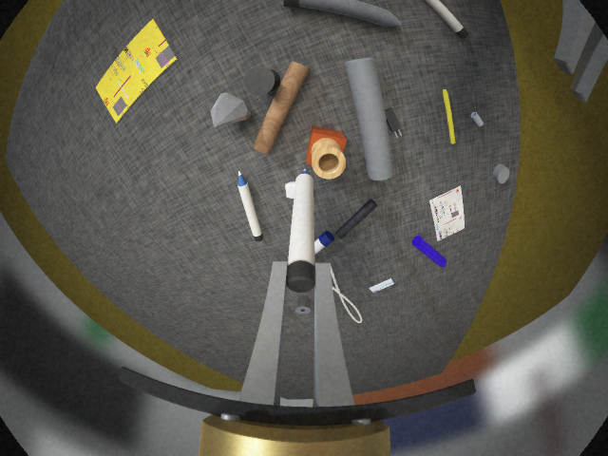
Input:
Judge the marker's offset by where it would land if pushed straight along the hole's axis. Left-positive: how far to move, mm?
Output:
-19.8 mm

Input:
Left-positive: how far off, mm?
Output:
19.8 mm

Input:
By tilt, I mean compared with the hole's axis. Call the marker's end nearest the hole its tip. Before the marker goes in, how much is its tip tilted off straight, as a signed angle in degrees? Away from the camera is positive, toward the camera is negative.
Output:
-5°

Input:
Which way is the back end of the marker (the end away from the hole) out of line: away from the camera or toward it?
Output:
Away from the camera

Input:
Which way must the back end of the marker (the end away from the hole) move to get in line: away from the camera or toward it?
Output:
Toward it
